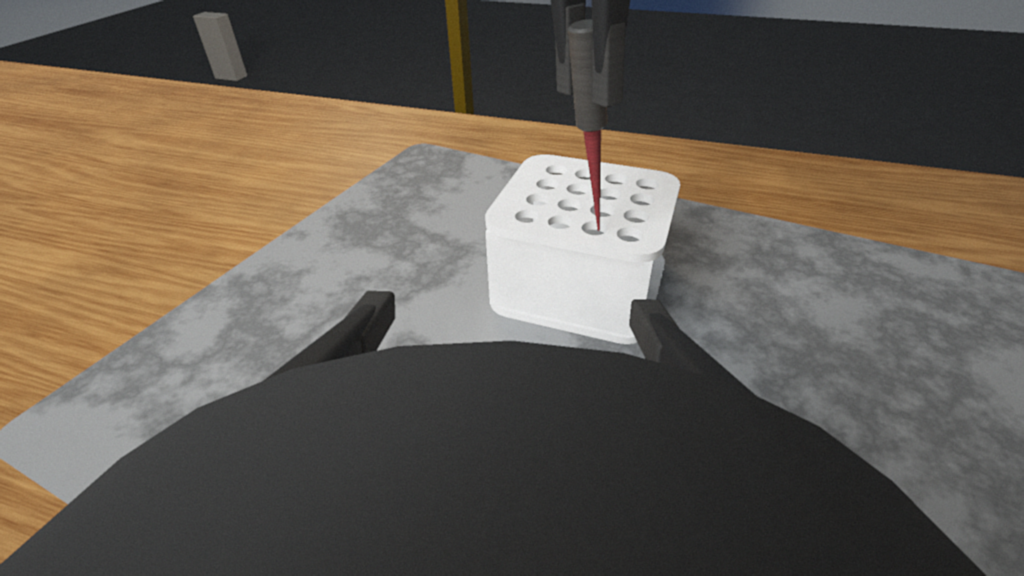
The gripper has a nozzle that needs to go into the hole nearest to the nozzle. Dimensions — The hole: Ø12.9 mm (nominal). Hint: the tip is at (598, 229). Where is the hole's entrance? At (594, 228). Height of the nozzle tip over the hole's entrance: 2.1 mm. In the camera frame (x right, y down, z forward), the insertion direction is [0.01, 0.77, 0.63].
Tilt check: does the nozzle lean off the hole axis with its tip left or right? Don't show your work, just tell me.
Right
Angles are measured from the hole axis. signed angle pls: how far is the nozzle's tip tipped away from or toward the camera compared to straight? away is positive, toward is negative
+3°
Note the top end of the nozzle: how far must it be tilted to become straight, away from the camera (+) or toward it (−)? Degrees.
3°
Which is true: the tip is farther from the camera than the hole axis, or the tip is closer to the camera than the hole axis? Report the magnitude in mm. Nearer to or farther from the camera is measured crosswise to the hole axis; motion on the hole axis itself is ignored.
4.2 mm closer
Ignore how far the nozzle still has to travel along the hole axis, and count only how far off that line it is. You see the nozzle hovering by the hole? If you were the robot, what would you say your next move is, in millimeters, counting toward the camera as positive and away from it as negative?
-4.2 mm
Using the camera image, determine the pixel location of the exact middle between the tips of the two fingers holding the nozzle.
(588, 96)
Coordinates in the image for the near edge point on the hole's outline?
(593, 235)
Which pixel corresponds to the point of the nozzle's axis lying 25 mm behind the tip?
(595, 185)
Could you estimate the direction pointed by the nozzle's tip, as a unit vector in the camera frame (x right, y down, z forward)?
[0.15, 0.75, 0.65]
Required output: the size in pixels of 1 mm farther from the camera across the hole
1.1
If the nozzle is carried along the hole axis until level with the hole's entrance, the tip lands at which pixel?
(598, 233)
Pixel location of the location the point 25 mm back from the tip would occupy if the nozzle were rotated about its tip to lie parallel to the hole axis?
(603, 183)
